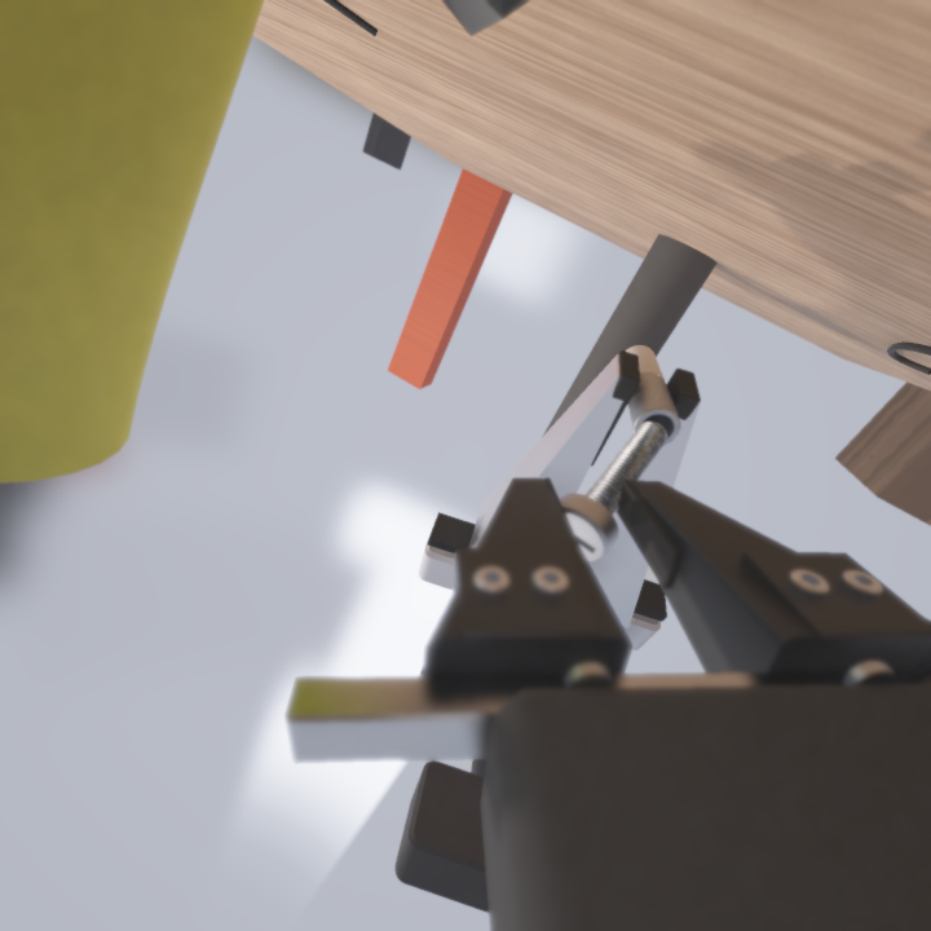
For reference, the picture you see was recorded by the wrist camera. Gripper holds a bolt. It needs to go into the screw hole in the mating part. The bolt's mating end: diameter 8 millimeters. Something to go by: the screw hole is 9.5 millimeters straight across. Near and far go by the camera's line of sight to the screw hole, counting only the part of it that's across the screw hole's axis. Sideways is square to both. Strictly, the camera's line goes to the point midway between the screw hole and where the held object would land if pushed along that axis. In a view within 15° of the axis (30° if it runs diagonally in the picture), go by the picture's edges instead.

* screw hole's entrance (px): (657, 428)
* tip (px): (652, 433)
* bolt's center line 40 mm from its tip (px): (580, 528)
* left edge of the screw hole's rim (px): (640, 433)
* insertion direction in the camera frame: [0.20, -0.54, 0.82]
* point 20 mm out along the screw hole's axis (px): (667, 465)
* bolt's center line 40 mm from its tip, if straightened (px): (678, 530)
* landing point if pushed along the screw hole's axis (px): (647, 412)
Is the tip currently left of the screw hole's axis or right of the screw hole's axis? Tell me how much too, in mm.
left, 1.4 mm
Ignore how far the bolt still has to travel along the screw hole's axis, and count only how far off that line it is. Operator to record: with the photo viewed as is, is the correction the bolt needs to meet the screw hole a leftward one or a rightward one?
Rightward
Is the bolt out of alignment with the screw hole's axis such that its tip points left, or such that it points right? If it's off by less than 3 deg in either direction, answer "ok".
right
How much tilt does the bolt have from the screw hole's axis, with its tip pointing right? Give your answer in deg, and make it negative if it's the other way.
29
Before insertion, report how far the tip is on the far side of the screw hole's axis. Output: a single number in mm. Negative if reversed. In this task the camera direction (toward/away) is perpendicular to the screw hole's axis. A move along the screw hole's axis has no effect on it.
-6.1
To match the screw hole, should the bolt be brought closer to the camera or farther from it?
Farther
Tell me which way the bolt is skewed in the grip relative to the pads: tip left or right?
right
